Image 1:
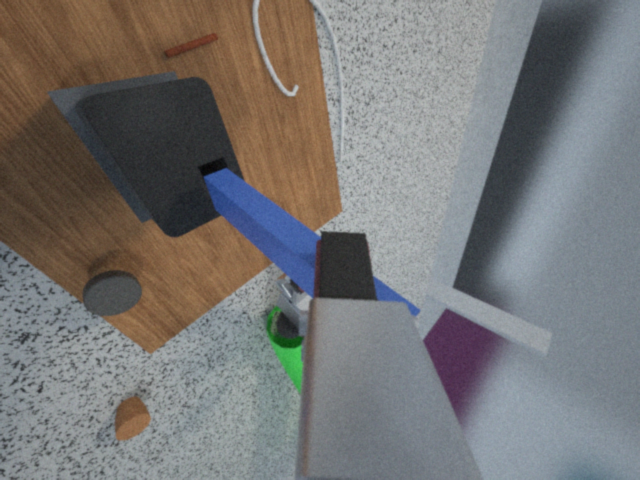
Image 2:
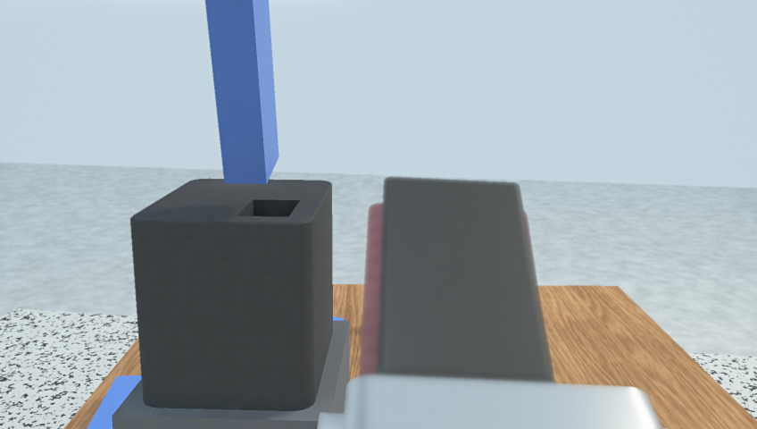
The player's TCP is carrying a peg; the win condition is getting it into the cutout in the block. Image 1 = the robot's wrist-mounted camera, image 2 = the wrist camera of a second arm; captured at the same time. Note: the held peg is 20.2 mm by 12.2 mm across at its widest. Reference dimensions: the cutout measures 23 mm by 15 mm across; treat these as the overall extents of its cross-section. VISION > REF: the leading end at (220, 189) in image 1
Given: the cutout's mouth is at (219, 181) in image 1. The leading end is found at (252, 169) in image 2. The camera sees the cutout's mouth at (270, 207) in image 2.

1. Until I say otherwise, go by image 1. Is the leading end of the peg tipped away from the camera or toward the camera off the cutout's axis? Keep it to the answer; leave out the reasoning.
toward

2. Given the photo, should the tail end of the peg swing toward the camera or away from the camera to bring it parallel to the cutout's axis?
toward

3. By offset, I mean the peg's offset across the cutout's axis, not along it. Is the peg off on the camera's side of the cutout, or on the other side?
the camera's side

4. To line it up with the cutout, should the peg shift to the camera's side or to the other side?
the other side

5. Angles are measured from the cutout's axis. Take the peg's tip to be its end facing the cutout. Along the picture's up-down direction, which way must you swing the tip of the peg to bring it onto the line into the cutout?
Downward

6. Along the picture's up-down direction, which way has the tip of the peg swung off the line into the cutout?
Upward
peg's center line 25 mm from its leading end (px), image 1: (248, 212)
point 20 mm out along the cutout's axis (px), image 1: (236, 189)
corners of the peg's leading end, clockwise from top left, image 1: (203, 176), (226, 168), (235, 200), (215, 209)
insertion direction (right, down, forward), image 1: [-0.70, -0.35, 0.63]
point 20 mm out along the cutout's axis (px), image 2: (268, 141)
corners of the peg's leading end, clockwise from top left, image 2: (240, 155), (279, 156), (266, 184), (224, 183)
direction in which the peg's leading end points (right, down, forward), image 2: [0.00, 0.89, 0.46]
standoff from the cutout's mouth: 12 mm
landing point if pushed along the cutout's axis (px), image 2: (254, 207)
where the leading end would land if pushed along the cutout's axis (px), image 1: (211, 185)
